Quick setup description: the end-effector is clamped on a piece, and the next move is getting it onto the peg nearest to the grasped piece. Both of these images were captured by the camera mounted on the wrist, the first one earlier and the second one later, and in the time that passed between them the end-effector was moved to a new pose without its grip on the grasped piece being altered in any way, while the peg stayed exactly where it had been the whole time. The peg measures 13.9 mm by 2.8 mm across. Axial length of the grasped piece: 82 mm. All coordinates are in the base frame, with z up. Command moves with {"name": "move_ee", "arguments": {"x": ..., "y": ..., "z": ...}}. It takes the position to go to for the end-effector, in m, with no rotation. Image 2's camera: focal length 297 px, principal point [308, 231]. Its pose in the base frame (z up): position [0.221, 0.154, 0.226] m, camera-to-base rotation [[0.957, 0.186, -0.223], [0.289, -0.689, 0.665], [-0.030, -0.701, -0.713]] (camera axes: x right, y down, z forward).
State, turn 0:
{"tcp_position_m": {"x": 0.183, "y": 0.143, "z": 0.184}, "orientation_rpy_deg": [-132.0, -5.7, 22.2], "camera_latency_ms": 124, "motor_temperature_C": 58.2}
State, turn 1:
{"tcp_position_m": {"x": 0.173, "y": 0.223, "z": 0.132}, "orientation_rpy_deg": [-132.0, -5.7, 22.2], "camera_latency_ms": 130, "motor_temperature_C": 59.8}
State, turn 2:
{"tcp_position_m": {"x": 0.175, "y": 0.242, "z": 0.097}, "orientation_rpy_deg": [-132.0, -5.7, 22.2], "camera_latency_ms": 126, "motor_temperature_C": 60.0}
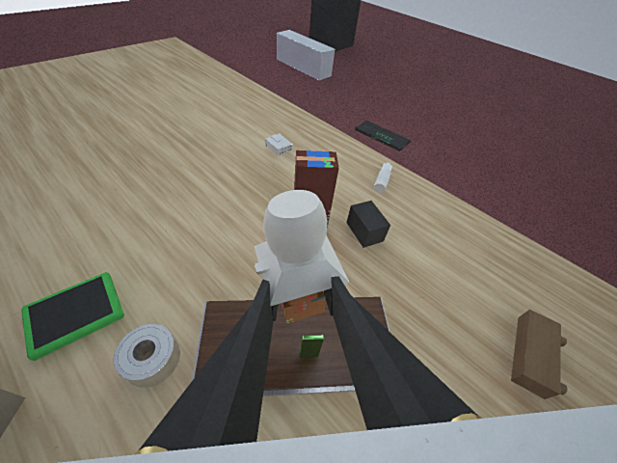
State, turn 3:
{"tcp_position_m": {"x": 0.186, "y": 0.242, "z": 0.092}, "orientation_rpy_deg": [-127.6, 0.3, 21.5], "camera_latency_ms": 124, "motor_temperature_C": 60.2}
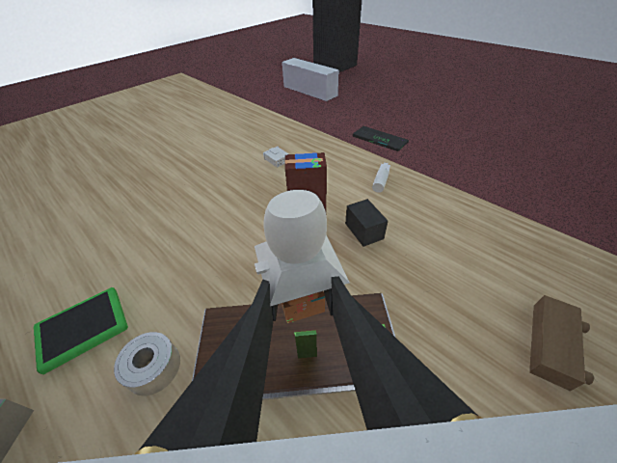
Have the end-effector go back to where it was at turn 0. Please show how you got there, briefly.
Now at {"x": 0.186, "y": 0.242, "z": 0.092}
Move by {"x": -0.003, "y": -0.099, "z": 0.092}
x: 0.186 - 0.003 = 0.183
y: 0.242 - 0.099 = 0.143
z: 0.092 + 0.092 = 0.184
Final answer: {"name": "move_ee", "arguments": {"x": 0.183, "y": 0.143, "z": 0.184}}
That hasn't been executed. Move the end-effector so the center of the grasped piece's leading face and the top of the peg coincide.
{"name": "move_ee", "arguments": {"x": 0.187, "y": 0.239, "z": 0.068}}
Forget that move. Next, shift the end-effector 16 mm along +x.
{"name": "move_ee", "arguments": {"x": 0.202, "y": 0.242, "z": 0.092}}
